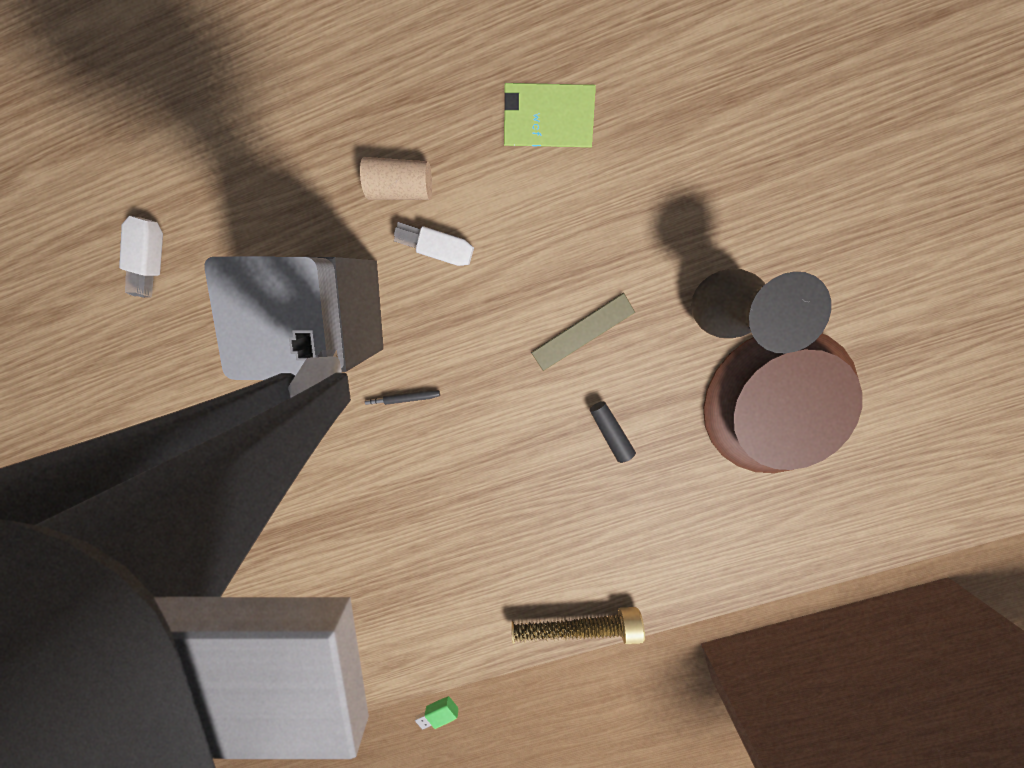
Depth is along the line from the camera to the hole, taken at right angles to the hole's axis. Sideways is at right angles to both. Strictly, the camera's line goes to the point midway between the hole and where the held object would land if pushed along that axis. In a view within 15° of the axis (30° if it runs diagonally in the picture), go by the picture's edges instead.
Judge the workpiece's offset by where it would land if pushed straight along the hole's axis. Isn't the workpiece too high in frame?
No
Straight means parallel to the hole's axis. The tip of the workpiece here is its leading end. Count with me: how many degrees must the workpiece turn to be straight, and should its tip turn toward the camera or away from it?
7 degrees, toward the camera.
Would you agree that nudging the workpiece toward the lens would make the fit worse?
Yes
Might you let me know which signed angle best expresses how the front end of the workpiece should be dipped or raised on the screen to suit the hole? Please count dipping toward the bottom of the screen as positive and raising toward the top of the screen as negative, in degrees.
+14°
